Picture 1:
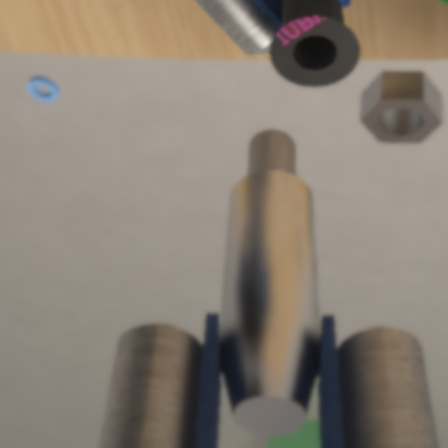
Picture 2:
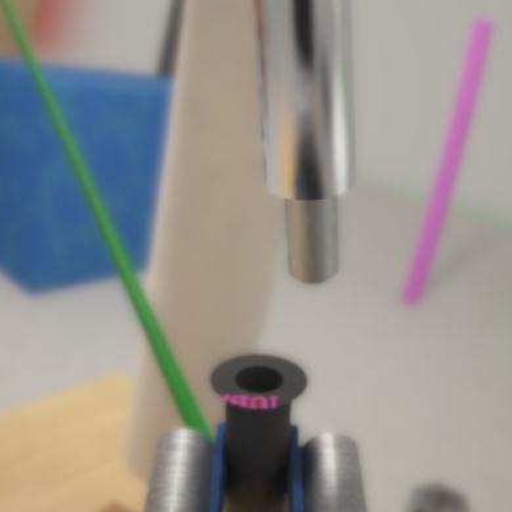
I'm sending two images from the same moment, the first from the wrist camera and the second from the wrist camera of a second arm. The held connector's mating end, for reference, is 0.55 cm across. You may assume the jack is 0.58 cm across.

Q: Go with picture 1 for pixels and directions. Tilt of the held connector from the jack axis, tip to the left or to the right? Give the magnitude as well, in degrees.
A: 0.2° left
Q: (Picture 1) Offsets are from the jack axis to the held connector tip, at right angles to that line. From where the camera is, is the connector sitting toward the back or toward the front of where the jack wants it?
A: back
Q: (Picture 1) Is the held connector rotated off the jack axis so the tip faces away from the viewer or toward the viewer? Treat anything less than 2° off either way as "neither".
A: away
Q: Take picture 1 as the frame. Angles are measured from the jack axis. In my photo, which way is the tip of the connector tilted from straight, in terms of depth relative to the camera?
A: Away from the camera
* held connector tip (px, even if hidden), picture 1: (272, 144)
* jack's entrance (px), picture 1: (315, 52)
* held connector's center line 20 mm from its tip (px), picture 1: (270, 259)
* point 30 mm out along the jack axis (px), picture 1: (323, 226)
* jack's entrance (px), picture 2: (258, 379)
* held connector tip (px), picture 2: (313, 275)
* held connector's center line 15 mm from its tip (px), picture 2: (308, 143)
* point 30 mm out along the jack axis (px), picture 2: (264, 132)
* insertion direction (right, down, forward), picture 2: [-0.02, 0.99, 0.15]
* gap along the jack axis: 14.8 mm
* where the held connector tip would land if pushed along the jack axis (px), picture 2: (306, 388)
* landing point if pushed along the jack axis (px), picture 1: (273, 66)
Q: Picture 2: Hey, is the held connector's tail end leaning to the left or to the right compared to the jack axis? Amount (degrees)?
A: 4.5° left
